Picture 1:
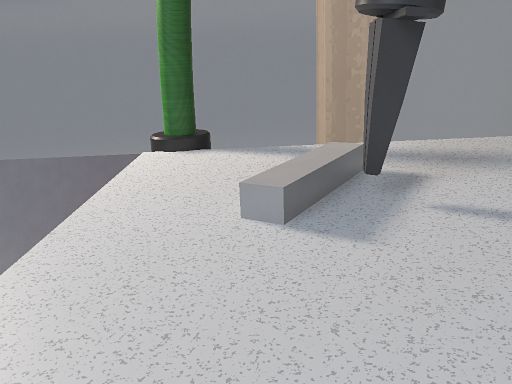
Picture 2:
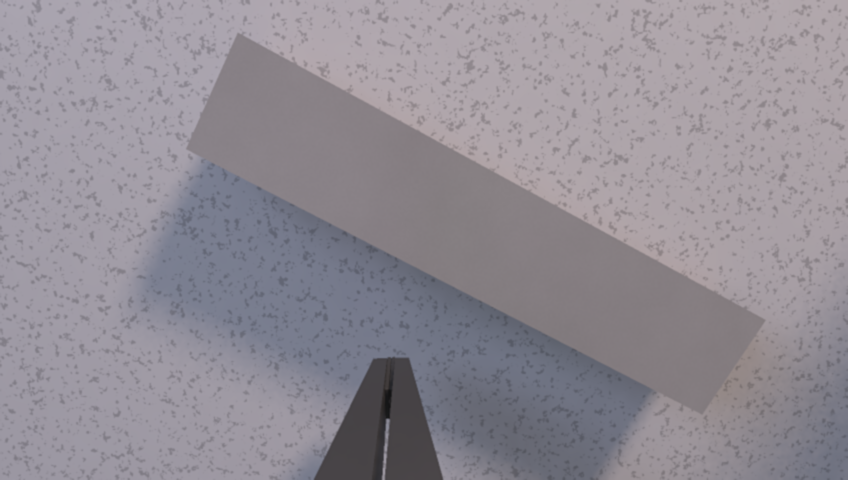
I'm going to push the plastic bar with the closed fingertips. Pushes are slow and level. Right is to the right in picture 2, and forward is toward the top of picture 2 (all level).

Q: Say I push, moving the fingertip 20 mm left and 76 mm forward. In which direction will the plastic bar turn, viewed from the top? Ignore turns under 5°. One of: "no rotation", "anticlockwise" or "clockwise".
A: clockwise

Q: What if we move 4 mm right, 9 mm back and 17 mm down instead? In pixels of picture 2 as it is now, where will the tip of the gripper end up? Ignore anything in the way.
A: (404, 374)

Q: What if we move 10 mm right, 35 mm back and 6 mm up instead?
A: (422, 471)
